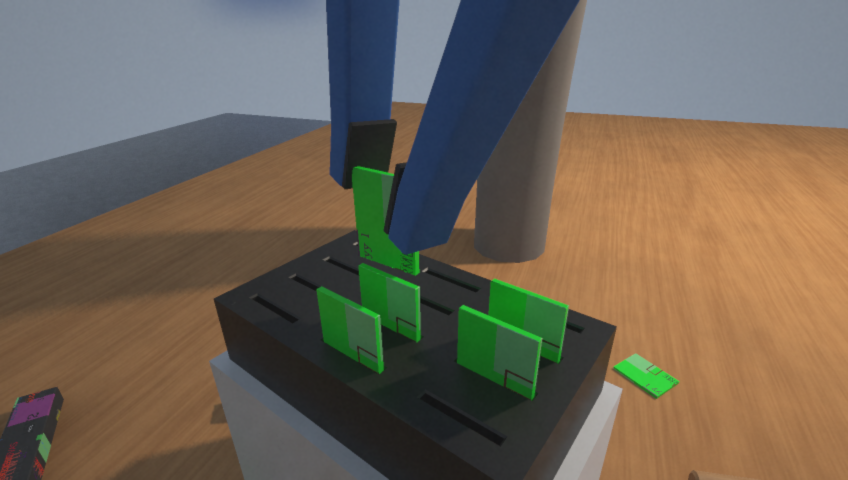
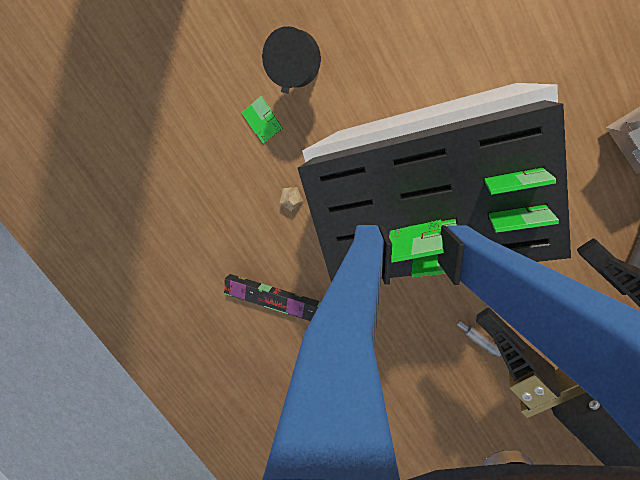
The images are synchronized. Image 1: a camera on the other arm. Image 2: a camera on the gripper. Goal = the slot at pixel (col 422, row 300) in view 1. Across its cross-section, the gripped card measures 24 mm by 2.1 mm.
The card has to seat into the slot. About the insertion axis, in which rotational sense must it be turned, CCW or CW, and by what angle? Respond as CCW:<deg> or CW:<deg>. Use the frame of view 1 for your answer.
CW:3.8
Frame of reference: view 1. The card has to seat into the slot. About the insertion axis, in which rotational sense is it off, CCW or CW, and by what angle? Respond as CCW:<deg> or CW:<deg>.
CCW:3.8
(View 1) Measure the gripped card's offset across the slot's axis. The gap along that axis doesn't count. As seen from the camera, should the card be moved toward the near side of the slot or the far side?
far
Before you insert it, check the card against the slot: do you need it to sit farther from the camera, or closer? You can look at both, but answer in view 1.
Farther
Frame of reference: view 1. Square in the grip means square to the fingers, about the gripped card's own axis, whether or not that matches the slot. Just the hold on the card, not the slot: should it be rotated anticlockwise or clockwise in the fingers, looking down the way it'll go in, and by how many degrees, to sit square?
Clockwise, 19.6°
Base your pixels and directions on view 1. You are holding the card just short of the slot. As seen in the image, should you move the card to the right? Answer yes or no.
Yes
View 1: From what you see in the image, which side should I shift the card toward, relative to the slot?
The right
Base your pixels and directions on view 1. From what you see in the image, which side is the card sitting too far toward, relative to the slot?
The left
